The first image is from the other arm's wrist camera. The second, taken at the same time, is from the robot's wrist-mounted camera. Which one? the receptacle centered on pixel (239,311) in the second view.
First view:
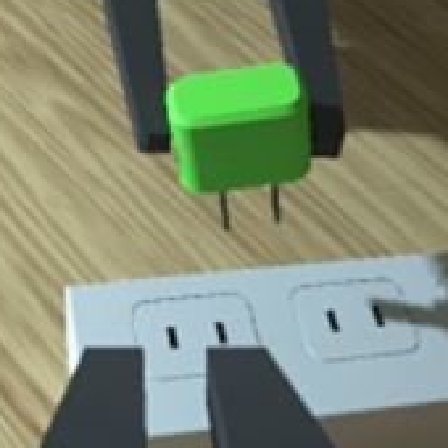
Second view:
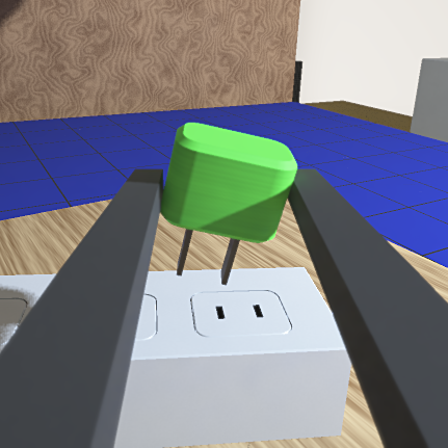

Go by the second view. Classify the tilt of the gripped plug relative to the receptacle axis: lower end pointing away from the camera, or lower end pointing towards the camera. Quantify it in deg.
Away, 3°
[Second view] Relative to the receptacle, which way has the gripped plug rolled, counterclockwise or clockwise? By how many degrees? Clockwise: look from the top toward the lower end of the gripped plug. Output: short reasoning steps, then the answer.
Across its lower end, its midline runs from [176, 269] to [225, 279]
Matched to the receptacle, that would run from [176, 271] to [225, 277]
So it's rolled about 6° clockwise
=> Clockwise, 6°
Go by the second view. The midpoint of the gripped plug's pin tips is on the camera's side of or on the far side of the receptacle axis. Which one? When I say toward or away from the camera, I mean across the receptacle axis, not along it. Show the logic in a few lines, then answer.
The second view: lower end at [201, 274], receptacle at [239, 311]
The first view: lower end at [251, 219], receptacle at [197, 335]
Let g be the gap along the axis, d the offset away from the second view's camera, and s the offset to the right in the second view
s ≈ -12.0 mm
In the second view it looks 9.1 mm out along the axis: 0.83 g + 0.56 d + 0.02 s = 9.1
In the first view it looks 30.5 mm out along the axis: 0.6 g - 0.8 d - 0.11 s = 30.5
Solving: g = 23.8 mm, d = -18.6 mm
=> Camera's side
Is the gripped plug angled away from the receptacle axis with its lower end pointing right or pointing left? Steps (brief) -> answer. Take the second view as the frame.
Lower end at [201, 274]
30 mm back along its center line: [227, 178]
If it were straight, that would be at [204, 173]
The difference has a component of 23.2 px right
At about 3.85 px/mm, that's 23.2 / 3.85 = 6.0 mm
Its top leans asin(6.0 / 30) = 12° that way, so its lower end points left
=> Left
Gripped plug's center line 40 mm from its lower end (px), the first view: [235, 91]
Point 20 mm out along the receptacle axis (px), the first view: [204, 285]
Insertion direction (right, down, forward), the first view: [-0.03, 0.58, 0.81]
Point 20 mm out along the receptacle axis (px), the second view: [242, 257]
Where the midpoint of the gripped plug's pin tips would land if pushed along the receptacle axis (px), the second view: [199, 346]
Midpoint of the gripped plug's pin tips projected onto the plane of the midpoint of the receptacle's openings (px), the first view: [240, 280]
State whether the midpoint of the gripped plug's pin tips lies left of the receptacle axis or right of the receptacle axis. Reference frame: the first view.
Right
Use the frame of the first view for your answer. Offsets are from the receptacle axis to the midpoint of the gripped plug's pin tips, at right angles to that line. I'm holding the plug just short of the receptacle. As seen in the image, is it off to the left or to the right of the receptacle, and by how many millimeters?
To the right, 8.8 mm
